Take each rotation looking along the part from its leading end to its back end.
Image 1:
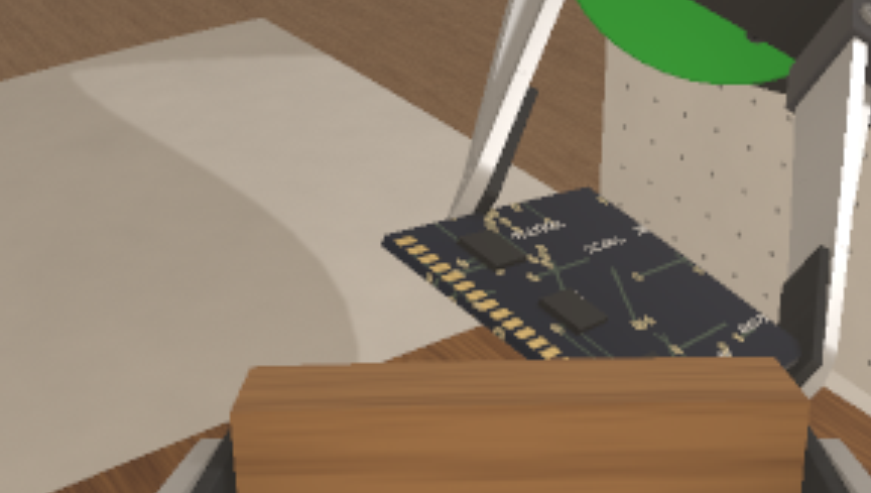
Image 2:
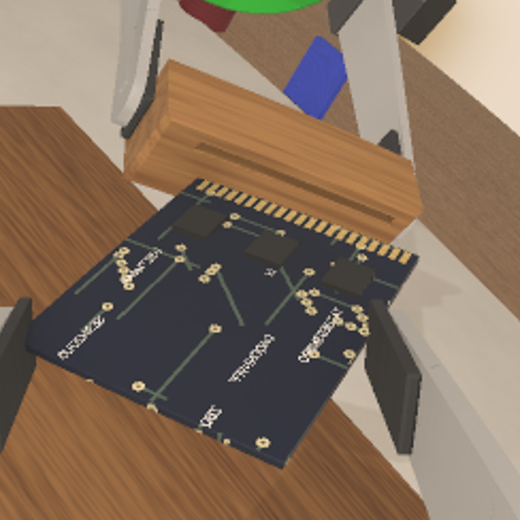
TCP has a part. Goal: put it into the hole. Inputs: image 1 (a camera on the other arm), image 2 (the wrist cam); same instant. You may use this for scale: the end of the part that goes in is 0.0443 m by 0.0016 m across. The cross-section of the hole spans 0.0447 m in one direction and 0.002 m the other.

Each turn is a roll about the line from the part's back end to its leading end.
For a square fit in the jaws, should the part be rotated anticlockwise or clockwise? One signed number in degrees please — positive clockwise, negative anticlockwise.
3
